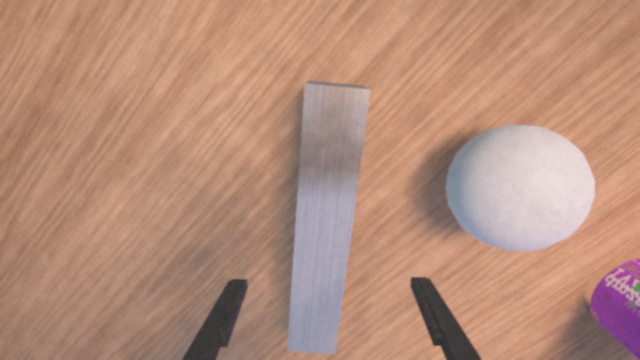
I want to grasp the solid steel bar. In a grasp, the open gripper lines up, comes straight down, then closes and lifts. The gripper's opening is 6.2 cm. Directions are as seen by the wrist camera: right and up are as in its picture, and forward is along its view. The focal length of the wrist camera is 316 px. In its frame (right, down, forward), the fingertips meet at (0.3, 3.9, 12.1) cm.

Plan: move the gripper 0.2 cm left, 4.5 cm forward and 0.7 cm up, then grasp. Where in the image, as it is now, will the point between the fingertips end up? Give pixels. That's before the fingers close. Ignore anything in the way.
(322, 241)

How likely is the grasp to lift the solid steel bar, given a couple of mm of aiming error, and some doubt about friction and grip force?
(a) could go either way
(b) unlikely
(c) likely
c
